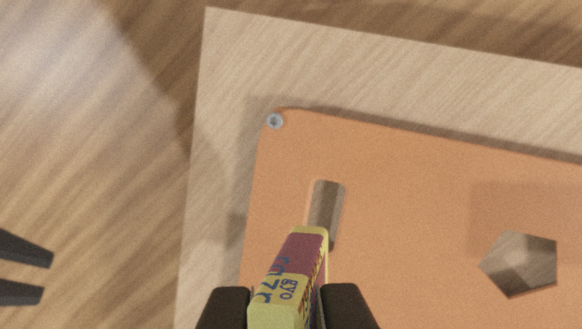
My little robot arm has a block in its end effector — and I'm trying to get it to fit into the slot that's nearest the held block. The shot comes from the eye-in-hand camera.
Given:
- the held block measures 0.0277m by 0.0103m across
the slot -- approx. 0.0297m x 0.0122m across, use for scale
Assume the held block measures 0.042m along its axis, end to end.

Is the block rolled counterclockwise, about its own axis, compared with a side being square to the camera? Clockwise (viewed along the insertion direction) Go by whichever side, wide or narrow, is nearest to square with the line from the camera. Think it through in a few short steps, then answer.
Across its tip, its midline runs from [294, 270] to [325, 272]
Square to the camera, that would run from [295, 265] to [324, 277]
So it's rolled about 19° counterclockwise
So: Yes
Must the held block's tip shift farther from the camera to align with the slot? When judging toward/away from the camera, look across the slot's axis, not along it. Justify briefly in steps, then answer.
Tip at [309, 271], slot at [323, 217]
Gap along the axis ≈ 49.3 mm
Pushed straight in, it lands at [333, 210]
Its miss has a component of 11.1 px closer to the camera
Scale that way ≈ 2.44 px/mm
Offset = 11.1 / 2.44 = 4.5 mm
So: Yes
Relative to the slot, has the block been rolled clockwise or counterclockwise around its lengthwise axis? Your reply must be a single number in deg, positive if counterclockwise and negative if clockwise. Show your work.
Across its tip, its midline runs from [294, 270] to [325, 272]
Matched to the slot, that would run from [295, 267] to [324, 275]
So it's rolled about 10° counterclockwise
So: +10
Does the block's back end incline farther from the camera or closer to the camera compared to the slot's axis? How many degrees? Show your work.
If it were straight, the block would be seen about 30° from end-on
It's seen about 29° from end-on
Its back end leans 30 - 29 = 1° closer to the camera, so its tip points farther from the camera
So: Closer, 1°
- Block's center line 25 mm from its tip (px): [291, 321]
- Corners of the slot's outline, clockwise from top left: [314, 178], [346, 185], [331, 256], [301, 248]
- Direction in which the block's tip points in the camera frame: [0.21, -0.24, 0.95]
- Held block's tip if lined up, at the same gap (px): [296, 281]
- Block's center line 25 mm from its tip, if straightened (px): [289, 322]
